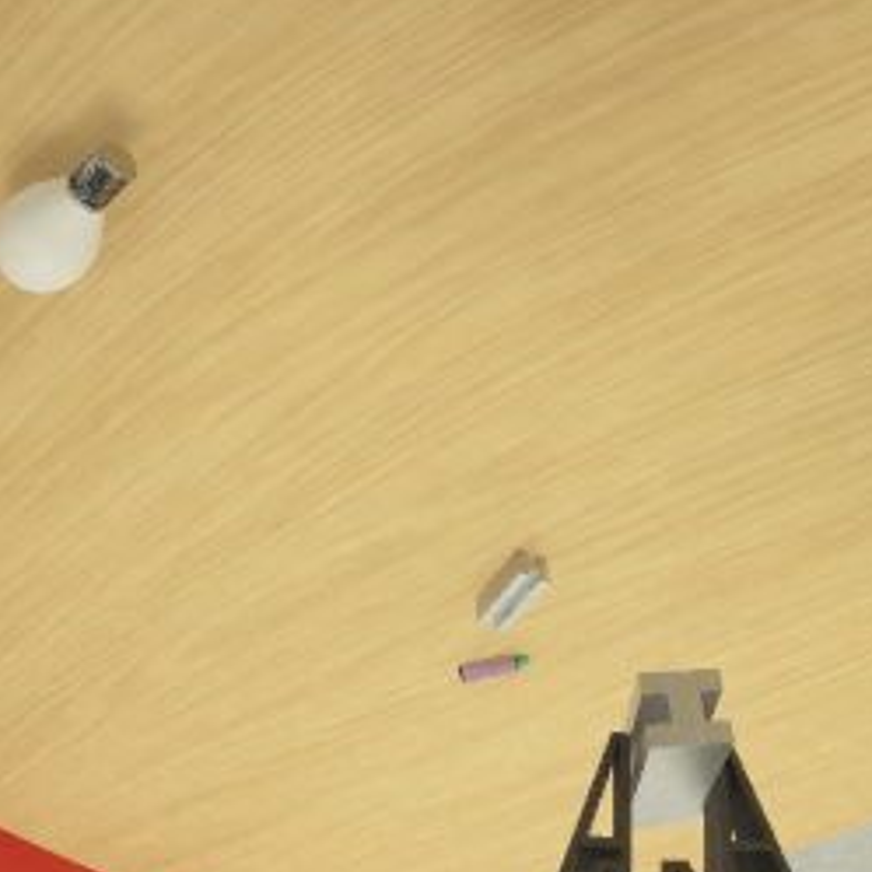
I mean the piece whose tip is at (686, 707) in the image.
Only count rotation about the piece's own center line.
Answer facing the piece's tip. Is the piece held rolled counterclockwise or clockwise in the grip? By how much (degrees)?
counterclockwise, 8 degrees
